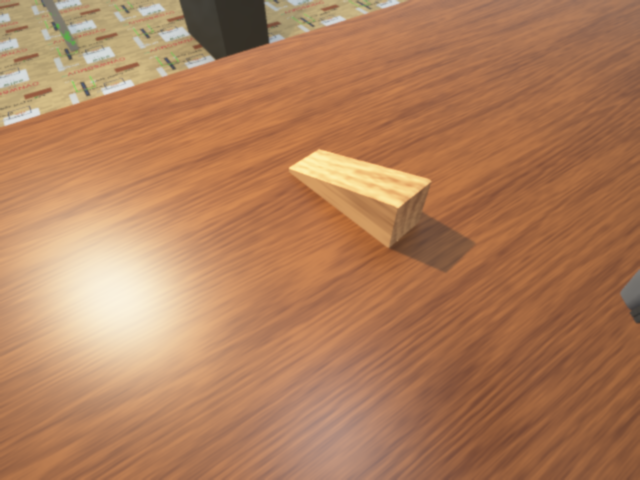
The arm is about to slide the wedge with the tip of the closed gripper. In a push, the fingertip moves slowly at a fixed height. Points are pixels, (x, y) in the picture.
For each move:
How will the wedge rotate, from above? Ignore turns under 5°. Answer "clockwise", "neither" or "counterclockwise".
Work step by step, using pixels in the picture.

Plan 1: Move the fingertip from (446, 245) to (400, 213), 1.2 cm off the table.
Center of mass: (365, 192)
The line of the push goes through the center of mass.
That leaves almost no lever to turn it.
Answer: neither
